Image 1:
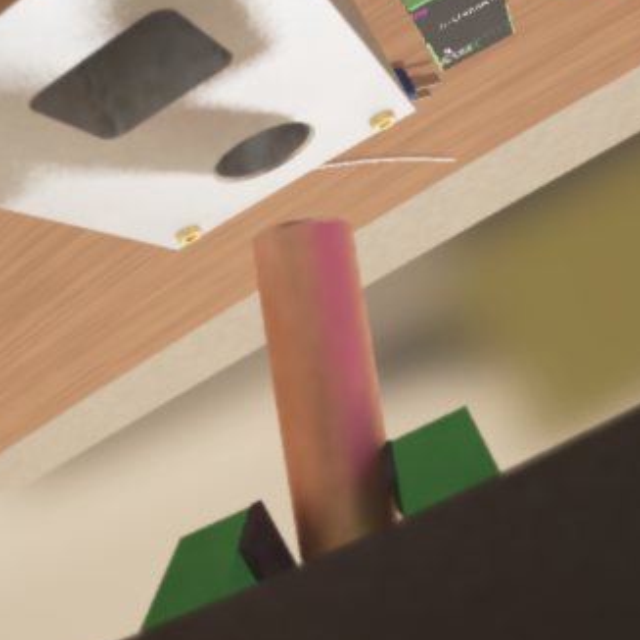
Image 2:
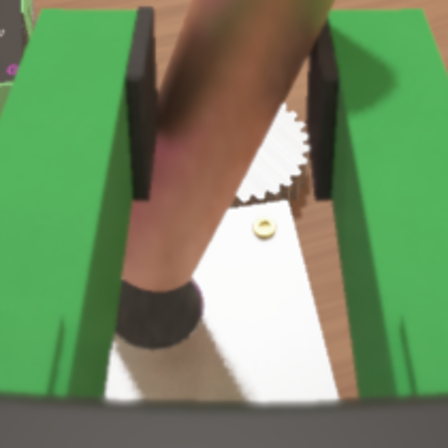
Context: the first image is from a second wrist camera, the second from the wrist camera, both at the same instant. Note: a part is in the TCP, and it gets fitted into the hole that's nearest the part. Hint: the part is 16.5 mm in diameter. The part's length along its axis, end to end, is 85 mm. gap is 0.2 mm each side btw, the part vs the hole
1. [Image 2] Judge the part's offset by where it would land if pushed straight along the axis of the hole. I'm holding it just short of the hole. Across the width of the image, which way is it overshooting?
To the right.
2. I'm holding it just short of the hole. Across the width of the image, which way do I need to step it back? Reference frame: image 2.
To the left.
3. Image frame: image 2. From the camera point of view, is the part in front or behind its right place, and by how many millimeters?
Behind, 3.6 mm
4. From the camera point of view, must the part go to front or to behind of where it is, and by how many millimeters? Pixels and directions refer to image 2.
To front, 3.6 mm
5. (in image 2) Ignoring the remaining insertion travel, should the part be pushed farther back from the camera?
No.
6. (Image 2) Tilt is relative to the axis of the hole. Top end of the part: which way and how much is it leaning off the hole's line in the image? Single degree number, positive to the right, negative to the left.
17°
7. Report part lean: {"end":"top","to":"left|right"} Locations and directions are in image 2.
{"end":"top","to":"right"}
